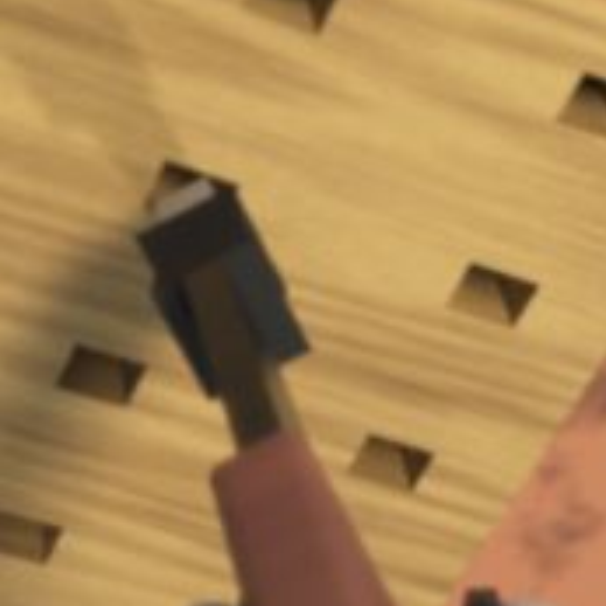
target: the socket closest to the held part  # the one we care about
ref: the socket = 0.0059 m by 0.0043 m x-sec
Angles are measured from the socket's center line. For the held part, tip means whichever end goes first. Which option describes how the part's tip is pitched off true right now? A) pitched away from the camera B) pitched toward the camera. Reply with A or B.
A
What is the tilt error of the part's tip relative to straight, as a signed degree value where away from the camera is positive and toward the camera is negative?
+12°
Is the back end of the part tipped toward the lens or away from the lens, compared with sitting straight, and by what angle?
Toward the lens, 12°
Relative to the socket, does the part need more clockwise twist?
No.
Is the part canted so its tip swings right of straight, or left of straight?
Left
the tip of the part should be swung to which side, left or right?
right
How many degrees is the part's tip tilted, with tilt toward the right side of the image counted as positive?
-3°
